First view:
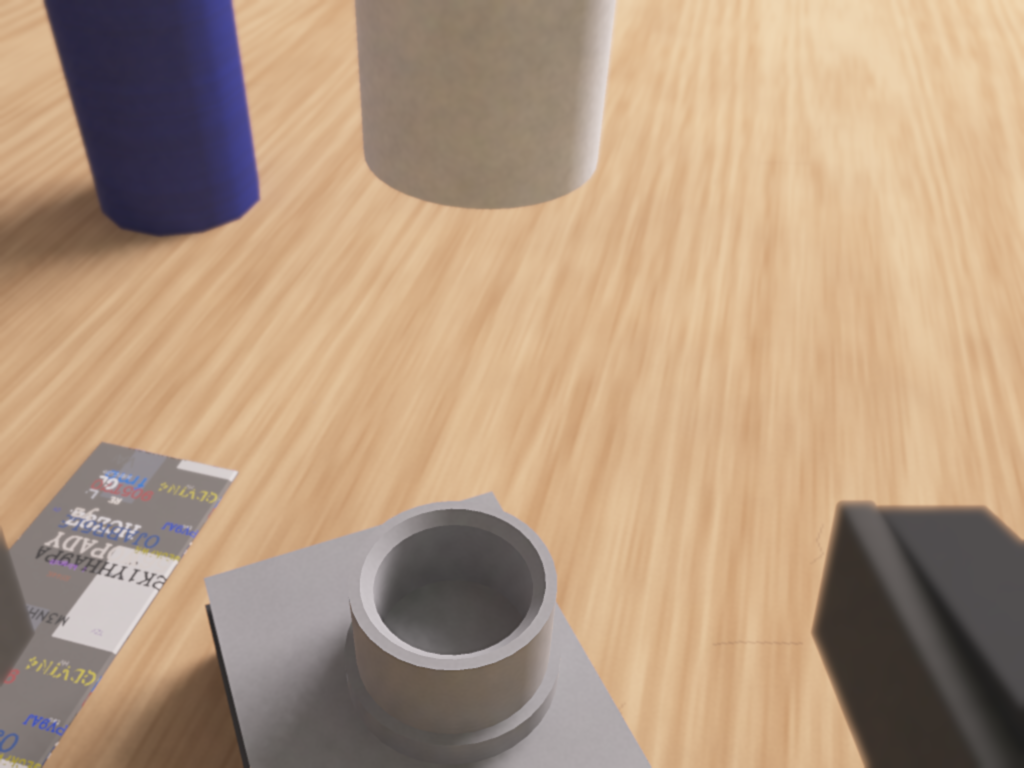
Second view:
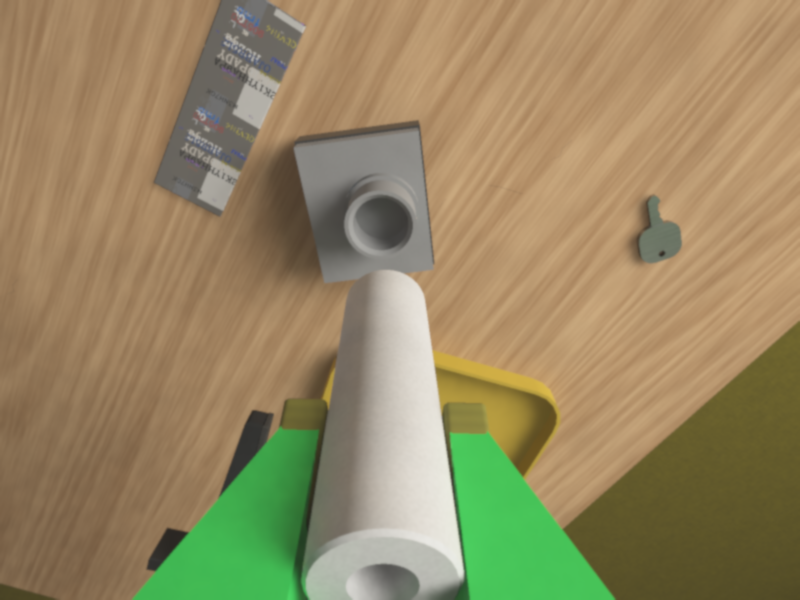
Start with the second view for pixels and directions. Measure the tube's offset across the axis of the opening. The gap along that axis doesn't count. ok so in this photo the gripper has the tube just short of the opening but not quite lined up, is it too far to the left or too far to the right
too far to the right
